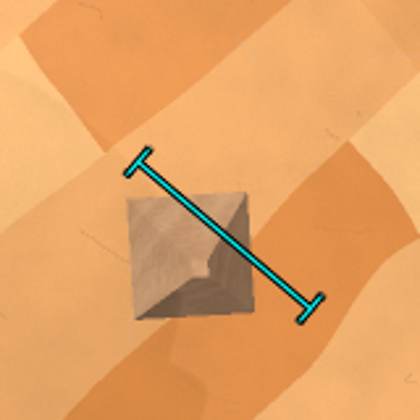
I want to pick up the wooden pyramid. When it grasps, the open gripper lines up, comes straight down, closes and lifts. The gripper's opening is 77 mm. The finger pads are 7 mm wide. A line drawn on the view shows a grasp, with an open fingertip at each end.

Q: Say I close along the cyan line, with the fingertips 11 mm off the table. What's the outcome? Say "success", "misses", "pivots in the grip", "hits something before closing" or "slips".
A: slips
